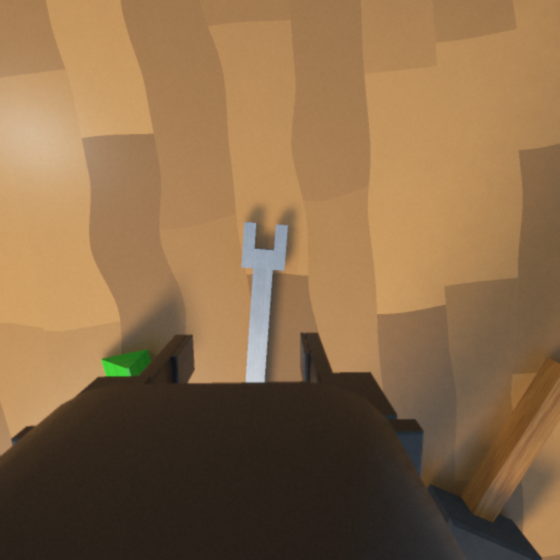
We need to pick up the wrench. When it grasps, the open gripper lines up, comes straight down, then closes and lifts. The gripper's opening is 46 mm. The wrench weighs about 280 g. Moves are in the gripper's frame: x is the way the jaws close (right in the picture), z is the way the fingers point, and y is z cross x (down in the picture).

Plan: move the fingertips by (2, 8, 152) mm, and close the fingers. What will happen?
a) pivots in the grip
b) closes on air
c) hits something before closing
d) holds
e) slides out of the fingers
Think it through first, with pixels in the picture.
Open fingertips: (237, 297) and (290, 296)
Their height above the table: 7 mm
Way in: clear.
The fingers overlap it by 3 mm from their tips.
Width at the pads: 17 mm
Once gripped, the pads press on it head-on.
Weight: about 280 g
Center of mass: (259, 326), 28 mm horizontally from the middle of where it's gripped
The pads can hold that.
Answer: d
